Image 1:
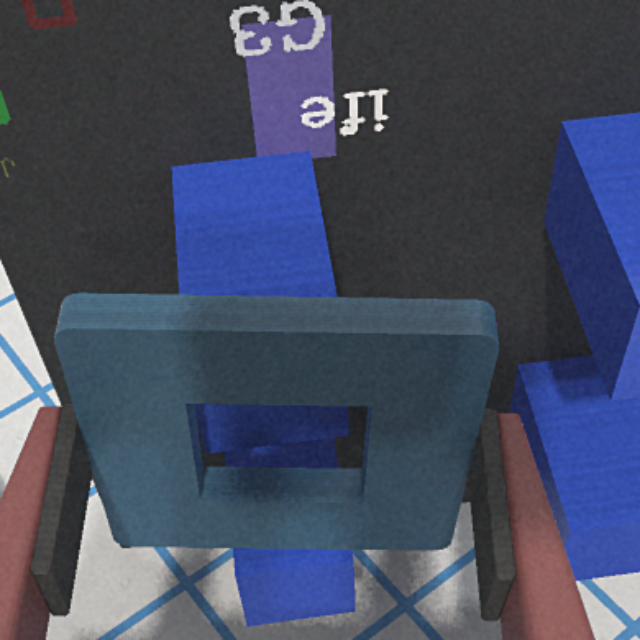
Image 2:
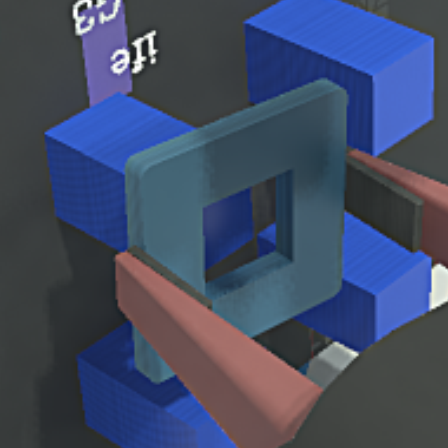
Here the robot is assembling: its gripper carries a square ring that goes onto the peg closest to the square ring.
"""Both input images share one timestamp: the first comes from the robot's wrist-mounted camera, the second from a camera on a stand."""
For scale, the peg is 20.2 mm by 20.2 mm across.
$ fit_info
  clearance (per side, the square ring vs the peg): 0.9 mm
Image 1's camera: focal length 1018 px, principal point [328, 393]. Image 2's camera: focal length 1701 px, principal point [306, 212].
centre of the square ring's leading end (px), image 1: [281, 421]
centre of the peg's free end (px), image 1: [271, 401]
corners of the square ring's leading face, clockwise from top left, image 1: [58, 290], [497, 298], [446, 518], [120, 514]
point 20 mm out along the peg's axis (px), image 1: [287, 534]
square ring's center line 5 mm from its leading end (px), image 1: [280, 453]
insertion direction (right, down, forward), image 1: [-0.13, -0.79, 0.60]
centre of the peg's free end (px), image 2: [215, 219]
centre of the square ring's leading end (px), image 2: [231, 224]
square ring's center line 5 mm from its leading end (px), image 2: [248, 235]
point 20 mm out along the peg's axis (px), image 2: [292, 259]
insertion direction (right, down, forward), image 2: [-0.75, -0.37, 0.56]
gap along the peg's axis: 3.4 mm
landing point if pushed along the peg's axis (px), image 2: [219, 217]
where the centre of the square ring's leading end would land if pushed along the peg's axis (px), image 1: [279, 400]
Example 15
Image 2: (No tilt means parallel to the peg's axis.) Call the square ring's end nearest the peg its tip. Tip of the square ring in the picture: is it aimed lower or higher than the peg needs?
higher
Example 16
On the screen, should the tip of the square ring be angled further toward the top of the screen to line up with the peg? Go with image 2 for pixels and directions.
No
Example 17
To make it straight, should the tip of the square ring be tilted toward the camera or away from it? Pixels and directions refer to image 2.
The tip should be tilted 5° toward the camera.
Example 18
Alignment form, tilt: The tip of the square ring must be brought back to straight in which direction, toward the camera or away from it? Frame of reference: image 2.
The tip must be brought back 5° toward the camera.
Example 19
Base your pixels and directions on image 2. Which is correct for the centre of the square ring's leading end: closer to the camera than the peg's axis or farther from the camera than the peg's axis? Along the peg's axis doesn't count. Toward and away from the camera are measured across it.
farther
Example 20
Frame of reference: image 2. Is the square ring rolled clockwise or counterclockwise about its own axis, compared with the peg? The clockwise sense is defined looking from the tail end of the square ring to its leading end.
clockwise
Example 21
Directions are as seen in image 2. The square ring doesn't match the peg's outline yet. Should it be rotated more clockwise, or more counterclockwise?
It should be rotated more counterclockwise.
